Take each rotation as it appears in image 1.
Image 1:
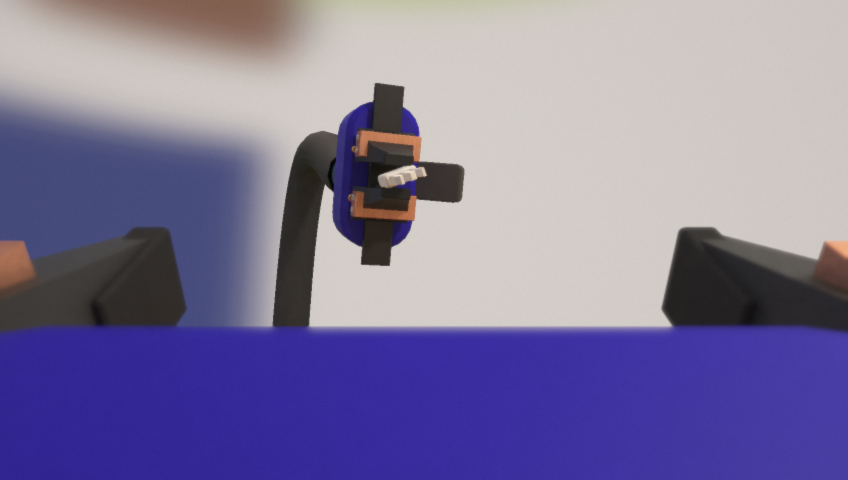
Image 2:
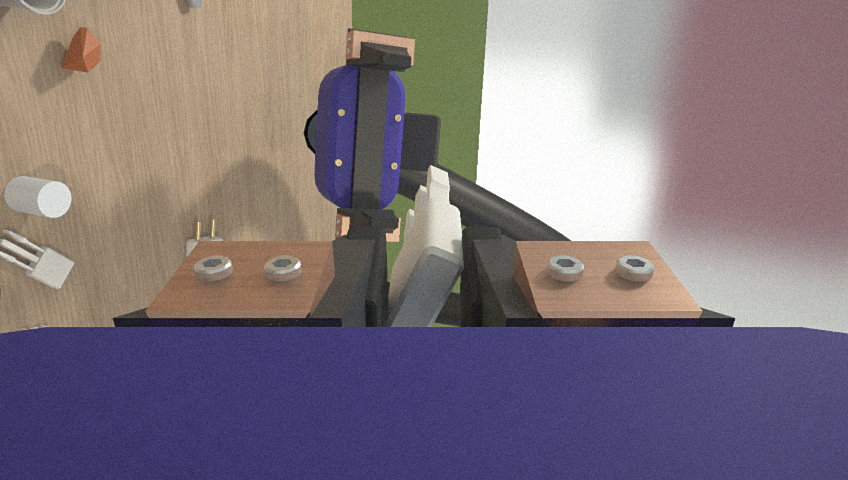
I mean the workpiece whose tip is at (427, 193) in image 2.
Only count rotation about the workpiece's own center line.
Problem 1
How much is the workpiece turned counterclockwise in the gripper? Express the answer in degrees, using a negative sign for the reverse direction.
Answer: +24.3

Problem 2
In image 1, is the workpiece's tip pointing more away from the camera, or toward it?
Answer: Toward
